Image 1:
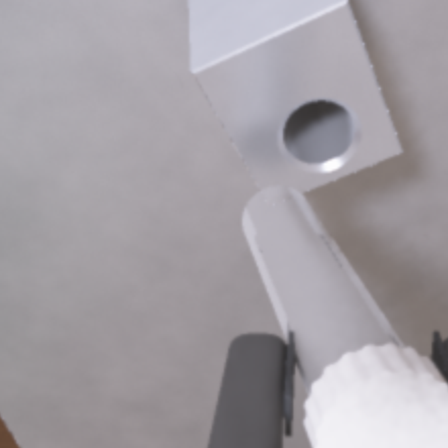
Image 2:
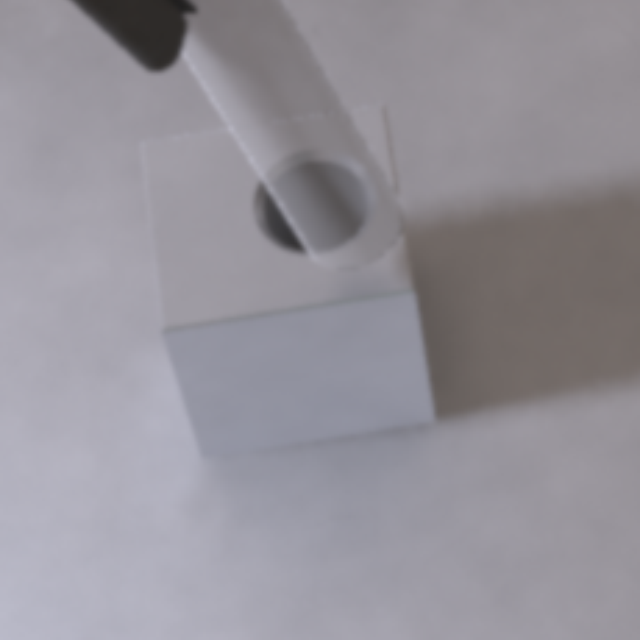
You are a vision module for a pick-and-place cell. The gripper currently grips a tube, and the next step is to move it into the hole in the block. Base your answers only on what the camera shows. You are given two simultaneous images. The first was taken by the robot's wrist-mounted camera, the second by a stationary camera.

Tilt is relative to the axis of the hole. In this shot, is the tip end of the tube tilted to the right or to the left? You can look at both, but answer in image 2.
It's tilted to the right.
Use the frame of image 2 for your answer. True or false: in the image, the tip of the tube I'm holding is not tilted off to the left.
True
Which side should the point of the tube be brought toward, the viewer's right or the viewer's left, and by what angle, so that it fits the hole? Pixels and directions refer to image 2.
The viewer's left, 15°
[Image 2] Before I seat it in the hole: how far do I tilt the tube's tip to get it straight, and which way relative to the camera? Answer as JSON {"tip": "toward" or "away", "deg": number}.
{"tip": "away", "deg": 13}
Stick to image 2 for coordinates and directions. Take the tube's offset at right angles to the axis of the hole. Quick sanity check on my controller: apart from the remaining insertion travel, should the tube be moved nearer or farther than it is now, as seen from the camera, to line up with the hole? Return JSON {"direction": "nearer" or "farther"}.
{"direction": "farther"}
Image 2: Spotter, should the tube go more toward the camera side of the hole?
No
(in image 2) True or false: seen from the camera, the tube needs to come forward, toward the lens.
False
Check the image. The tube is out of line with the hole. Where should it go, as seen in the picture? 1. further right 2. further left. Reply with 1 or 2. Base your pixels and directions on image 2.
2
